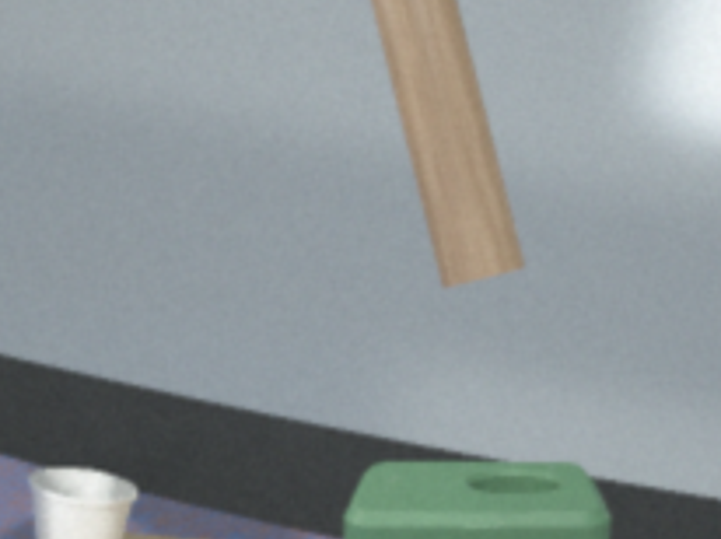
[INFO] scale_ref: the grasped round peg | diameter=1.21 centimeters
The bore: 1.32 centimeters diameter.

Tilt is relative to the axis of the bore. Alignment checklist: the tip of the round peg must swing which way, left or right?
left

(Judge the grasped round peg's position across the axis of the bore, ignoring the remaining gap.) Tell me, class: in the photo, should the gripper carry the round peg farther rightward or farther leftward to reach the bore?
It should carry it farther rightward.

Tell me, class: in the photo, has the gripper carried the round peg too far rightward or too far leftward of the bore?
It has carried it too far leftward.

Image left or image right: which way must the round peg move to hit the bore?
Image right
